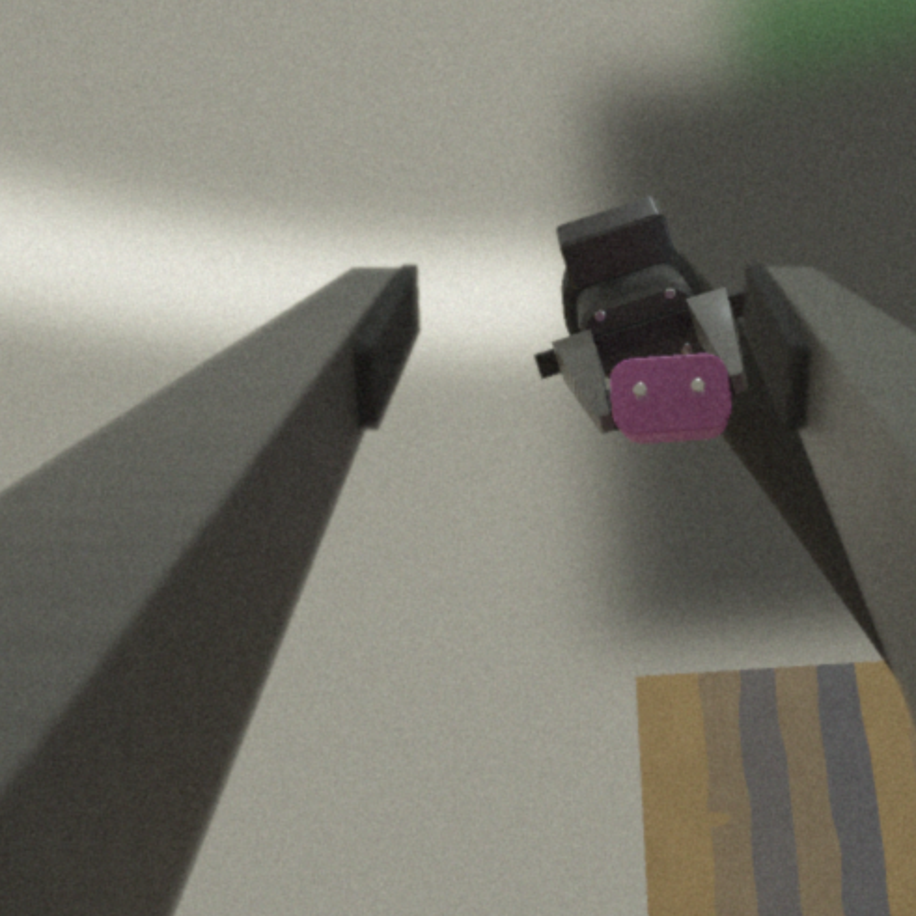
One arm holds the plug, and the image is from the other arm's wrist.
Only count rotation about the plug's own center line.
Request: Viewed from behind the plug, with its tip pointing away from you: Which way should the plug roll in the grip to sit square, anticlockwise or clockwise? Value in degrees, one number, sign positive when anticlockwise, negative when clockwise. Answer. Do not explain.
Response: -13
